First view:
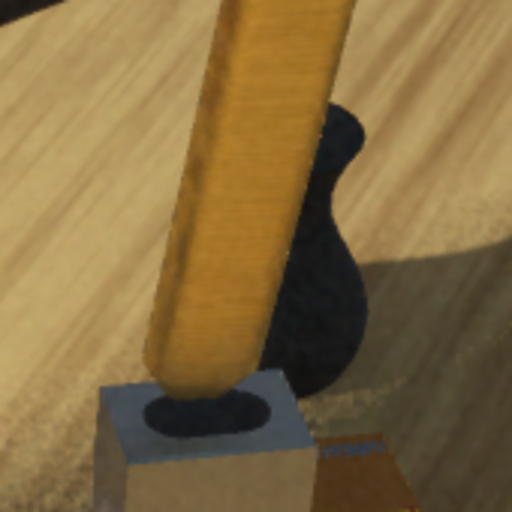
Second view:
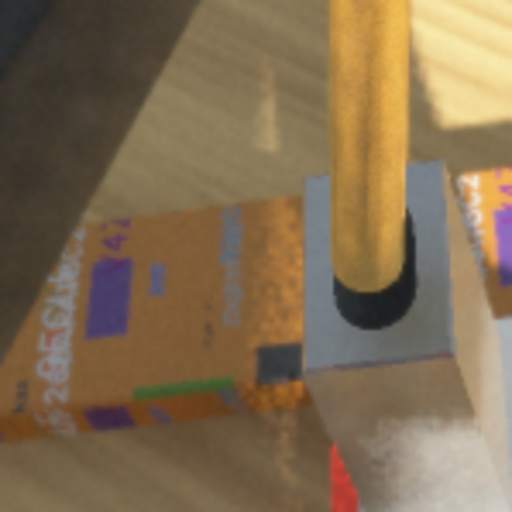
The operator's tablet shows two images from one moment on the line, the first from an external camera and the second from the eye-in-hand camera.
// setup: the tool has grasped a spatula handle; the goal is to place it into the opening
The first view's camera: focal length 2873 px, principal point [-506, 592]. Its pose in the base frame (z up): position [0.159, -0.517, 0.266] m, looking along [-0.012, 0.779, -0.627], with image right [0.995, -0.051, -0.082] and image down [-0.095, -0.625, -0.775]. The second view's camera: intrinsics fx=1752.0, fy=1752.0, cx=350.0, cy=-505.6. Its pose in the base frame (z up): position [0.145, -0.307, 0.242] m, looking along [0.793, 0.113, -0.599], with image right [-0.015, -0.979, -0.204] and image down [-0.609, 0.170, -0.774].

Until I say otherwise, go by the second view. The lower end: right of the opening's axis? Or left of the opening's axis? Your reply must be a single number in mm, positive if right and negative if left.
-0.5

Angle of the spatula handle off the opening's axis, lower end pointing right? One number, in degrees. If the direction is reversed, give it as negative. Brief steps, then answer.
Lower end at [366, 255]
20 mm back along its center line: [367, 119]
If it were straight, that would be at [319, 133]
The difference has a component of 50.1 px right
At about 11.96 px/mm, that's 50.1 / 11.96 = 4.2 mm
Its tail end leans asin(4.2 / 20) = 12° that way, so its lower end points left
Final answer: -12

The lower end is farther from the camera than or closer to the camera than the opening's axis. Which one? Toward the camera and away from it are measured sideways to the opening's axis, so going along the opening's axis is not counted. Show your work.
The second view: lower end at [366, 255], opening at [374, 260]
The first view: lower end at [194, 385], opening at [206, 413]
Let g be the gap along the axis, d the offset away from the second view's camera, and s the offset to the right in the second view
s ≈ -0.5 mm
In the second view it looks 0.6 mm out along the axis: 0.51 g + 0.86 d = 0.6
In the first view it looks 2.8 mm out along the axis: 0.81 g + 0.33 d - 0.47 s = 2.8
Solving: g = 3.8 mm, d = -1.6 mm
Final answer: closer

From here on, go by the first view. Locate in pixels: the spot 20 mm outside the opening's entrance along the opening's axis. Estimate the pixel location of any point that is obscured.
[221, 249]

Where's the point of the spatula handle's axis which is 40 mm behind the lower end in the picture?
[267, 84]

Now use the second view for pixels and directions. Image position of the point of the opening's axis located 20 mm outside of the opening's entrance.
[329, 141]

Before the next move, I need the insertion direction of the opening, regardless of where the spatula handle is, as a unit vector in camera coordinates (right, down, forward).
[0.20, 0.77, 0.60]

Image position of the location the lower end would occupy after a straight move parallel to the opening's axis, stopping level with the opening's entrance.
[374, 276]

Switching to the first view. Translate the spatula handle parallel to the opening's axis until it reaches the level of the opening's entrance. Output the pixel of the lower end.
[191, 414]
